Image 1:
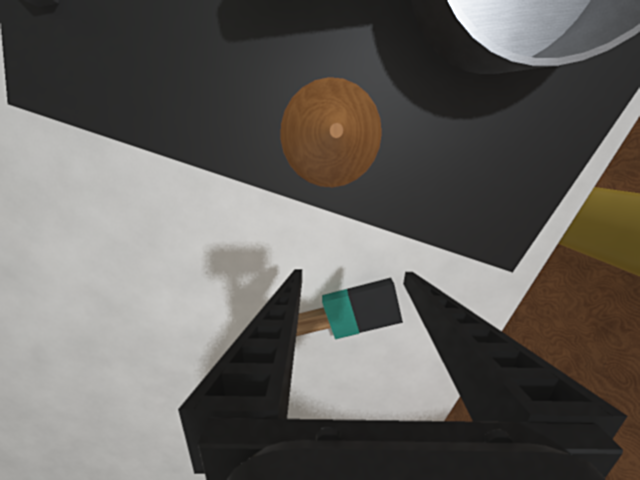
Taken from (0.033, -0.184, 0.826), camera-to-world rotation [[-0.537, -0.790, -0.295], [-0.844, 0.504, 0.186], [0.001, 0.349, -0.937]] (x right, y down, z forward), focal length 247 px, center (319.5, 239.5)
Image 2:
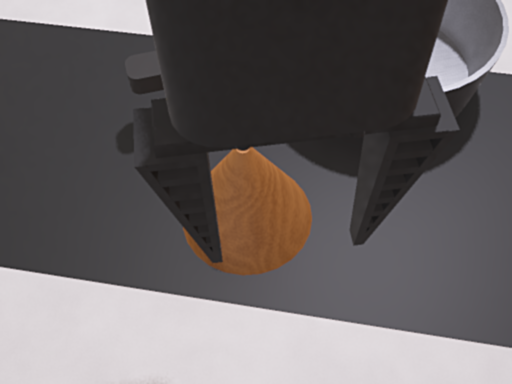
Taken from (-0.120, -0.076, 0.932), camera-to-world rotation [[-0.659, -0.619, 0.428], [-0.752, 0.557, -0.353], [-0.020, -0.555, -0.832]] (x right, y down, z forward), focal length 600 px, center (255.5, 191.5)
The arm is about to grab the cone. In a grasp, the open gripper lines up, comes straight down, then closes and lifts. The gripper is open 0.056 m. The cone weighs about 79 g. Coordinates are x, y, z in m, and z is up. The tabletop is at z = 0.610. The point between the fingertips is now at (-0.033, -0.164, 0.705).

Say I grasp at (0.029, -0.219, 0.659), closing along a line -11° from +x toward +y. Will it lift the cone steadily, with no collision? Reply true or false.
false
